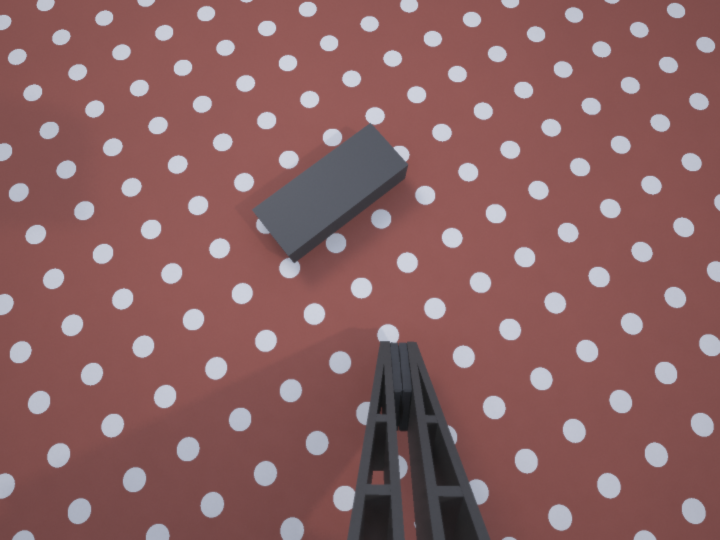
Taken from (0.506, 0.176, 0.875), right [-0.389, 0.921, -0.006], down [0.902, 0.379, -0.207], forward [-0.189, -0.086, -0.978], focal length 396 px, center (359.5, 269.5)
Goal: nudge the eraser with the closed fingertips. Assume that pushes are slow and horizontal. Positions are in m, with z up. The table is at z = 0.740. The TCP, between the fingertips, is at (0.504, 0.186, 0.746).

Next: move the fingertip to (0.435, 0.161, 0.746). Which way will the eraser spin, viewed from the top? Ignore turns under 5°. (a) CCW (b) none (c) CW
a

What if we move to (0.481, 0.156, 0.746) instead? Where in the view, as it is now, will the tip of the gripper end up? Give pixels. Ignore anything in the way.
(336, 259)
